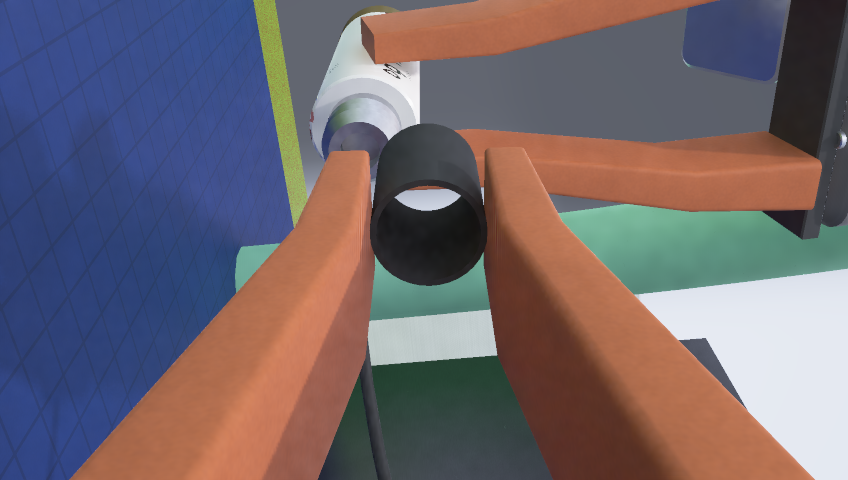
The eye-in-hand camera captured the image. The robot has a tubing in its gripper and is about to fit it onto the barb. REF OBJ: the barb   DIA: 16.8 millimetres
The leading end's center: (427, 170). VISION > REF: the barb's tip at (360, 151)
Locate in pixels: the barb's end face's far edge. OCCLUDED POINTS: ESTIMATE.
(358, 180)
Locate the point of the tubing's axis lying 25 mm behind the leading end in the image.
(428, 224)
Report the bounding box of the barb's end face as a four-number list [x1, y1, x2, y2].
[328, 122, 391, 180]
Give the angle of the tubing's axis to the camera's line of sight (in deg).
21 deg
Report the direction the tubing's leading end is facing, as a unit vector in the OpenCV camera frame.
[0.00, -0.44, 0.90]
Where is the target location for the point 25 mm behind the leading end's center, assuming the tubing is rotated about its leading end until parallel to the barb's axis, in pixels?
(428, 224)
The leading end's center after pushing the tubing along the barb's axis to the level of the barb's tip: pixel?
(426, 149)
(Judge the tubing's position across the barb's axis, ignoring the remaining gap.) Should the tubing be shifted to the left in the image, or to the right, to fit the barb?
It should be shifted to the left.
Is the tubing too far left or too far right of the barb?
right
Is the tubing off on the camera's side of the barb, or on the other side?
the camera's side
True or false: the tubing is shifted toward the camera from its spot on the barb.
True
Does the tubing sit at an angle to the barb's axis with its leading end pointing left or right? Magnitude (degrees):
0 deg
